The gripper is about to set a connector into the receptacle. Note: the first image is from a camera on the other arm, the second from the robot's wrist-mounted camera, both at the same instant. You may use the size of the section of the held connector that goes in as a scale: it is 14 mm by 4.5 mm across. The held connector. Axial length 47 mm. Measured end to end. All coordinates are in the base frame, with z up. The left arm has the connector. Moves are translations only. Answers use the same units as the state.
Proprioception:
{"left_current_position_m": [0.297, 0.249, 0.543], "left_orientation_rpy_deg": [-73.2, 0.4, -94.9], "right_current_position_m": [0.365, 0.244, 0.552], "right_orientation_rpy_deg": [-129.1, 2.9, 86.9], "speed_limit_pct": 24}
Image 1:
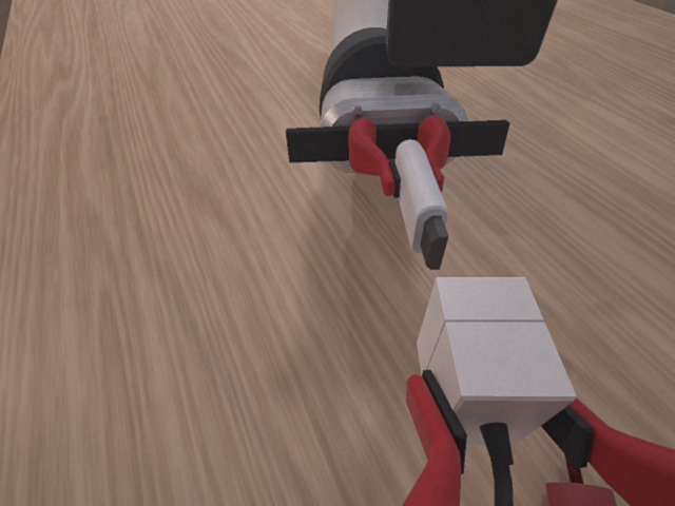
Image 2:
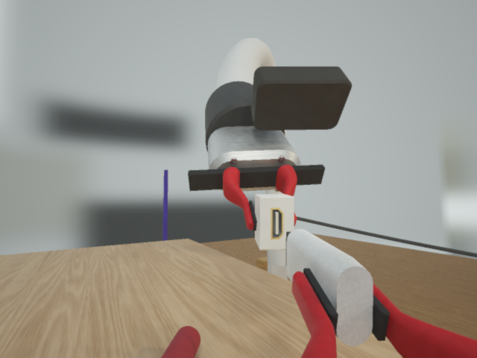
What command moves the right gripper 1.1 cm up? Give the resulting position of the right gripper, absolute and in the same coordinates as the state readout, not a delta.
[0.365, 0.244, 0.563]

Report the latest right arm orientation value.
[-129.1, 2.9, 86.9]
